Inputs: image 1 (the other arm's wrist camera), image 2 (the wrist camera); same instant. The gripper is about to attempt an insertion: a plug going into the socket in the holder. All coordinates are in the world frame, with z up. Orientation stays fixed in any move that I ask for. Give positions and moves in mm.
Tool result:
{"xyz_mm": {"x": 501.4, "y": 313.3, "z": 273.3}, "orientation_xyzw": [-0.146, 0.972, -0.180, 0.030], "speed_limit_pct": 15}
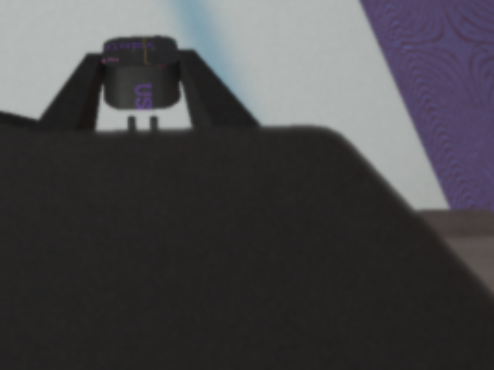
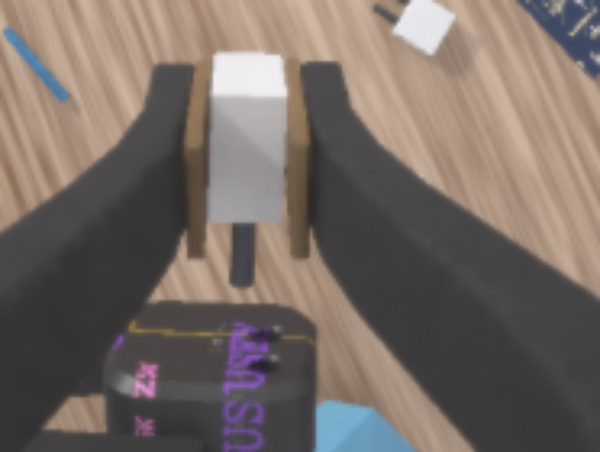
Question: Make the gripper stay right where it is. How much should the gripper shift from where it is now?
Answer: {"x": 0.0, "y": 0.0, "z": 0.0}
